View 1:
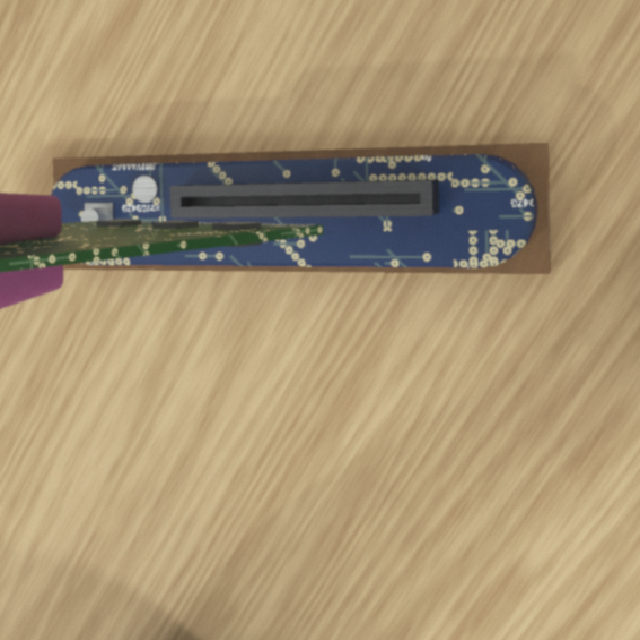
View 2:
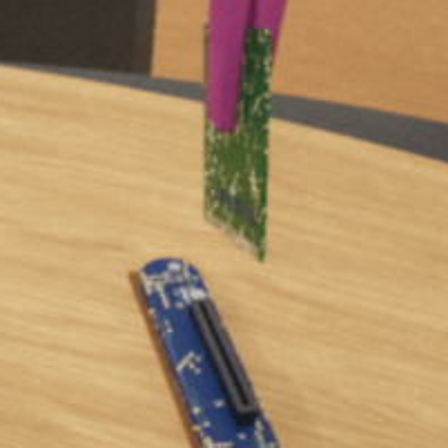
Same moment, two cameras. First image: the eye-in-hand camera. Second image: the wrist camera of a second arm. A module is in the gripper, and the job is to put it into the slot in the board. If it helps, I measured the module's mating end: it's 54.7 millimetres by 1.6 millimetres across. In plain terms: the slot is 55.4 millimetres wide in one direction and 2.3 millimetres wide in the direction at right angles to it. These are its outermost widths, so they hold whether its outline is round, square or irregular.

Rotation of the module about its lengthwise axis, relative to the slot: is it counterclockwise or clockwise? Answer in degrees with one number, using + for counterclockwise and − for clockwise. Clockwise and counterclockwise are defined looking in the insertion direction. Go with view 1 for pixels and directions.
0
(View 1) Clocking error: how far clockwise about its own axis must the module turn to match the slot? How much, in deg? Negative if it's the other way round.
0
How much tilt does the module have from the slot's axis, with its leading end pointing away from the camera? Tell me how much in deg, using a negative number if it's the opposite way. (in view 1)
-19
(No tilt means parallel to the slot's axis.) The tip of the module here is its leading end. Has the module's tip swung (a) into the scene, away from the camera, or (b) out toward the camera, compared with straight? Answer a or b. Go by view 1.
b
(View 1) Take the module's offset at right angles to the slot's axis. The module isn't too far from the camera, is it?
Yes, it is.
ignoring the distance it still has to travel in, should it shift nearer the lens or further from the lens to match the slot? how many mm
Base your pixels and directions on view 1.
nearer the lens, 2 mm
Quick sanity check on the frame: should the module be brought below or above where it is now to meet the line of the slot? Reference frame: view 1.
Above
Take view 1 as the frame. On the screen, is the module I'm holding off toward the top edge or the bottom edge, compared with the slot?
bottom
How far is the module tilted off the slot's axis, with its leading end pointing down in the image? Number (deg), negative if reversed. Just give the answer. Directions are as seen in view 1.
3
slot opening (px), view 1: [295, 200]
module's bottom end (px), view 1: [203, 226]
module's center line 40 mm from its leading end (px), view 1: [23, 243]
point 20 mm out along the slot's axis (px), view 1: [262, 205]
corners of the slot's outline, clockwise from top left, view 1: [180, 196], [419, 192], [420, 204], [180, 207]
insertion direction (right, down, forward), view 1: [0.36, -0.06, 0.93]
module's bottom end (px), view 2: [231, 239]
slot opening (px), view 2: [222, 350]
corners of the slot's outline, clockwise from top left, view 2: [197, 302], [203, 302], [250, 405], [243, 406]
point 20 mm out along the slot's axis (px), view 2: [229, 305]
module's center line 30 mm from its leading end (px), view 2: [233, 146]
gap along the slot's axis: 46 mm
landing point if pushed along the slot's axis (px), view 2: [215, 349]
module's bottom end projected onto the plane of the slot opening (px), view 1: [290, 211]
